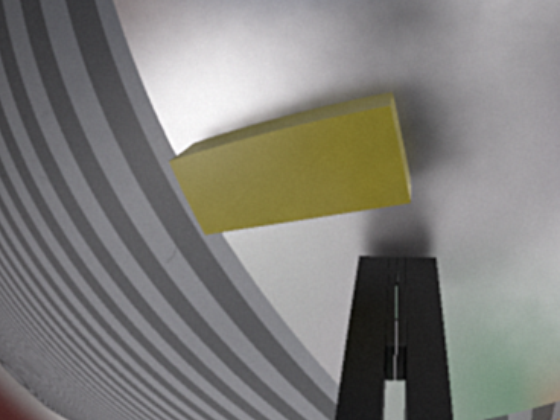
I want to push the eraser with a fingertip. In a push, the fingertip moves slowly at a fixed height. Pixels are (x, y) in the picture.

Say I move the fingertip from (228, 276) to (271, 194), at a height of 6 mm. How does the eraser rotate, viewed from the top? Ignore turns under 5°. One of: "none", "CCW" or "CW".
CW
